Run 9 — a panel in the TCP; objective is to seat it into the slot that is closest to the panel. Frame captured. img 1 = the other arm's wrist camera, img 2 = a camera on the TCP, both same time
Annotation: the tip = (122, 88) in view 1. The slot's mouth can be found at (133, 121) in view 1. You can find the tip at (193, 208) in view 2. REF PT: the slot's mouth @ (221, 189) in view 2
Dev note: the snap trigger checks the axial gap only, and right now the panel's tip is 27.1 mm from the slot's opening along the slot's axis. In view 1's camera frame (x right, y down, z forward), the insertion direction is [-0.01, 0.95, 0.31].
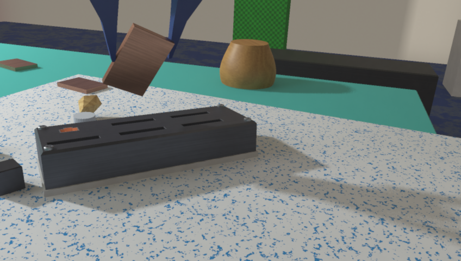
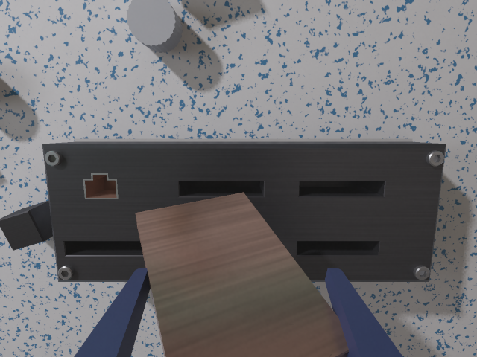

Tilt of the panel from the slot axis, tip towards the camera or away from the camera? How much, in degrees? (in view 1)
19 deg away
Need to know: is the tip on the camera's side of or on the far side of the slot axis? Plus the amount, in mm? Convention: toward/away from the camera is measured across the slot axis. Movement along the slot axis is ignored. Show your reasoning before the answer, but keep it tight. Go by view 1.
View 1: tip at (122, 88), slot at (133, 121)
View 2: tip at (193, 208), slot at (221, 189)
Let g be the gap along the axis, d the offset away from view 1's camera, and s the offset to the right in view 1
s ≈ -6.5 mm
In view 1 it looks 25.5 mm out along the axis: 0.96 g + 0.29 d = 25.5
In view 2 it looks 7.8 mm out along the axis: 0.21 g - 0.98 d - 0.05 s = 7.8
Solving: g = 27.1 mm, d = -1.8 mm
Answer: 1.8 mm to the camera's side
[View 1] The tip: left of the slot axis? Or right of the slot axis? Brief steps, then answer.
Tip at (122, 88), slot at (133, 121)
Gap along the axis ≈ 27.1 mm
Pushed straight in, it lands at (125, 122)
Its miss has a component of 8.6 px left
Scale that way ≈ 1.32 px/mm
Offset = 8.6 / 1.32 = 6.5 mm
Answer: left
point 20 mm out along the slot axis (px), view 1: (132, 96)
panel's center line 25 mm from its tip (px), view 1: (138, 62)
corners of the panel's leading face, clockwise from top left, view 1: (101, 79), (141, 92), (142, 96), (102, 83)
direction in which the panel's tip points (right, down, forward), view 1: [-0.55, 0.73, 0.40]
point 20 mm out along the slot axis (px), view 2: (217, 201)
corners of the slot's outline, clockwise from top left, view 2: (178, 181), (263, 181), (263, 196), (179, 196)
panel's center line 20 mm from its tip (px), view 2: (216, 257)
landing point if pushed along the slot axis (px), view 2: (204, 189)
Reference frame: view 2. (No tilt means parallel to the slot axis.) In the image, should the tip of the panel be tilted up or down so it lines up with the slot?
down
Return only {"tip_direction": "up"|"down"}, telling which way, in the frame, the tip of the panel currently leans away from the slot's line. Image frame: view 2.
{"tip_direction": "up"}
